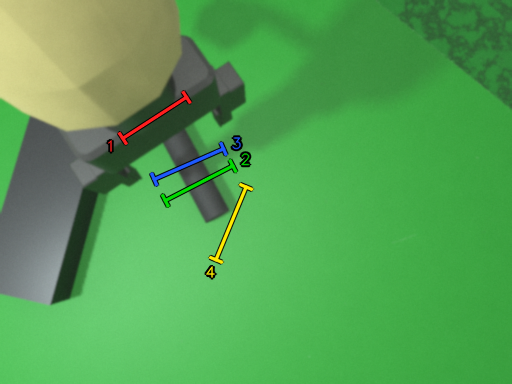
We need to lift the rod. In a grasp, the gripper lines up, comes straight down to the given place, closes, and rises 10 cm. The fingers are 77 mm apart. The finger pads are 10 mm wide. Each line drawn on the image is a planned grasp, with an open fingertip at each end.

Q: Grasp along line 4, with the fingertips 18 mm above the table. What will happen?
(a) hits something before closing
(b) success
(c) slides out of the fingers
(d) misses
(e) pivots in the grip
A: d

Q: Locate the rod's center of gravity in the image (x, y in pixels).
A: (188, 163)
